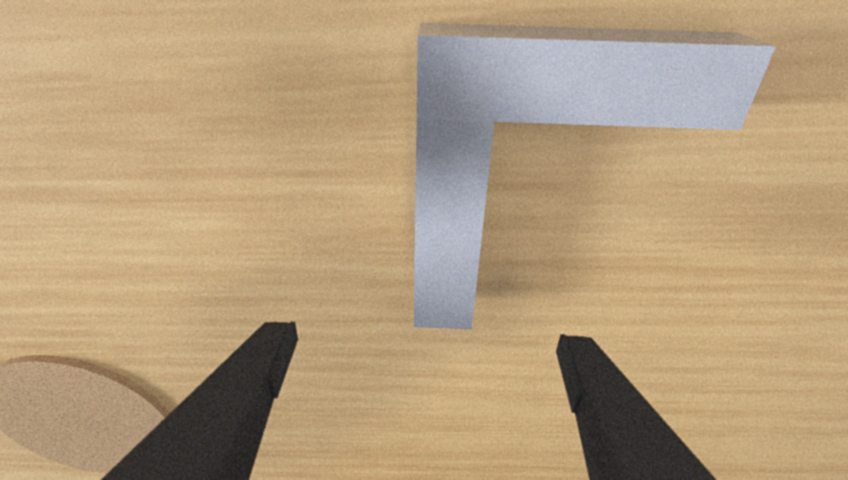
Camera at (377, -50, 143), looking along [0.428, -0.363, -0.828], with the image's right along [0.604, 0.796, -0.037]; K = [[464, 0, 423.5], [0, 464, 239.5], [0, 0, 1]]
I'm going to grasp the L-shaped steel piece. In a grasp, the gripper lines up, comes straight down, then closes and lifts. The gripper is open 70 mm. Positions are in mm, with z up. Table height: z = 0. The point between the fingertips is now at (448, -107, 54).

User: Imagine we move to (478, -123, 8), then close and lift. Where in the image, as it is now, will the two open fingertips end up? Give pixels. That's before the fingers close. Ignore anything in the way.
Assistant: (357, 307) and (536, 315)

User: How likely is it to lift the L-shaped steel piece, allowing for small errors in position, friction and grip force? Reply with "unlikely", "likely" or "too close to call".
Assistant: too close to call
